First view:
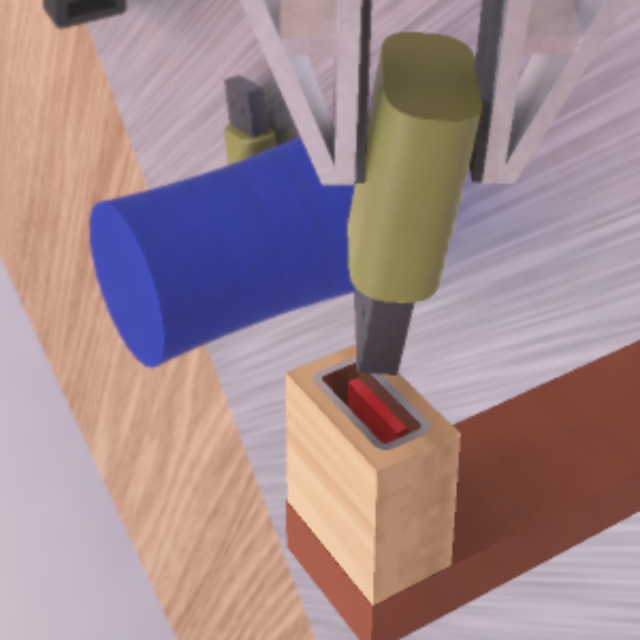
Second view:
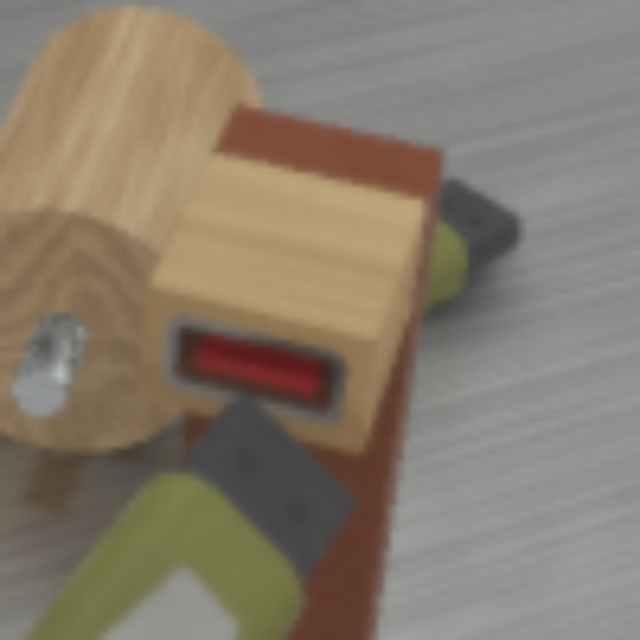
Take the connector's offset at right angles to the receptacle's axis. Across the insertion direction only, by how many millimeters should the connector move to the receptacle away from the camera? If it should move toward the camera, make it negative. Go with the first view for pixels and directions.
-5 mm

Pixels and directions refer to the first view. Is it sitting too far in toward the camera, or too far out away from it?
Too far out away from it

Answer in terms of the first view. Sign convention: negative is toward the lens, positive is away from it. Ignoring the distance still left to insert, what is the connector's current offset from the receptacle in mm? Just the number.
5

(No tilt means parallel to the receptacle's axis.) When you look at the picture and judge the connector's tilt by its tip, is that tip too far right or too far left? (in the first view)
The tip is too far left.

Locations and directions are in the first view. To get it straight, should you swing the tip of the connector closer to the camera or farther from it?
closer

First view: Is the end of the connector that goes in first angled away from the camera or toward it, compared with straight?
away

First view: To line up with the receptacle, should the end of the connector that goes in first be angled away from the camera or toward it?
toward

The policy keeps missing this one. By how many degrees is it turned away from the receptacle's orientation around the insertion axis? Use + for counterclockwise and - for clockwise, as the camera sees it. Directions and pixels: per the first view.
-31.3°
